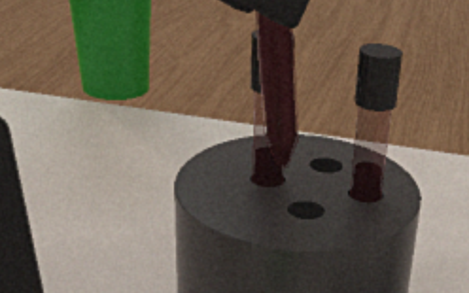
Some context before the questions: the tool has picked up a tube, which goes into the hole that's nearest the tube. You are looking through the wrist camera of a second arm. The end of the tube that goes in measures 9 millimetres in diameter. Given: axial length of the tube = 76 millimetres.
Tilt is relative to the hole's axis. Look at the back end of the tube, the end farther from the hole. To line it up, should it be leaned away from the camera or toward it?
Toward it
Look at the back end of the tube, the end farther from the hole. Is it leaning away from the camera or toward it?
Away
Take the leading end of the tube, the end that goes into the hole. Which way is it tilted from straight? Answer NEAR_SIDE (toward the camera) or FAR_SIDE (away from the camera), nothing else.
NEAR_SIDE
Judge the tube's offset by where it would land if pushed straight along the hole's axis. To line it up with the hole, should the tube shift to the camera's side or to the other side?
the camera's side
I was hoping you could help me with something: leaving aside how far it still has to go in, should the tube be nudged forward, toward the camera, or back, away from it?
forward
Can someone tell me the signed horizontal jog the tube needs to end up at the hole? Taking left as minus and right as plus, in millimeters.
+6.6 mm
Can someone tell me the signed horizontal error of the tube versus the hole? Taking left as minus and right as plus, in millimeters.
-6.6 mm
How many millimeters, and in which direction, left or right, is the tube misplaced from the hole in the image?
6.6 mm, left
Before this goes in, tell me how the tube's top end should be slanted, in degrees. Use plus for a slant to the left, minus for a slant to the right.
-6°
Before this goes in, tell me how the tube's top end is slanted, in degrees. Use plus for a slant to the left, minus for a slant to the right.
+6°
